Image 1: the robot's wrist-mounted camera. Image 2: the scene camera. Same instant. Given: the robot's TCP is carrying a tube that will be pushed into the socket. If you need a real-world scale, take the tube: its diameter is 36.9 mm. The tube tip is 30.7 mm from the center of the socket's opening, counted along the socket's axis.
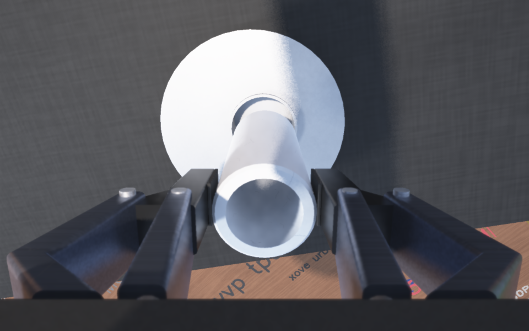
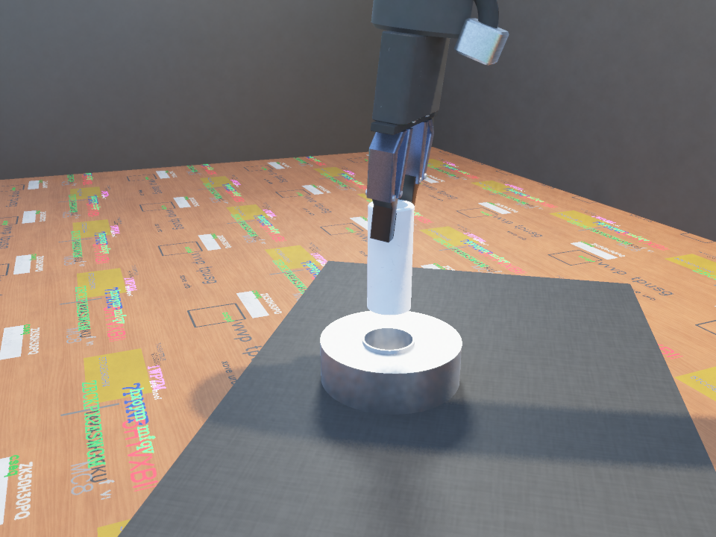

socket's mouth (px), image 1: (263, 128)
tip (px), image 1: (264, 141)
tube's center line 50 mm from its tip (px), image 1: (264, 173)
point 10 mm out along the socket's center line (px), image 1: (263, 132)
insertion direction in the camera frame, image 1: [0.00, -0.35, 0.94]
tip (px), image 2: (388, 306)
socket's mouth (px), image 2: (388, 338)
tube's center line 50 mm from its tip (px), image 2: (390, 250)
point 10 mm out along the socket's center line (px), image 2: (388, 328)
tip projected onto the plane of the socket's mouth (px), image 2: (388, 339)
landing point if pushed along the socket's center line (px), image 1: (264, 128)
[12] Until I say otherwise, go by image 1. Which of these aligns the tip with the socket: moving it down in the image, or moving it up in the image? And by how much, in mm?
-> down, 0.2 mm
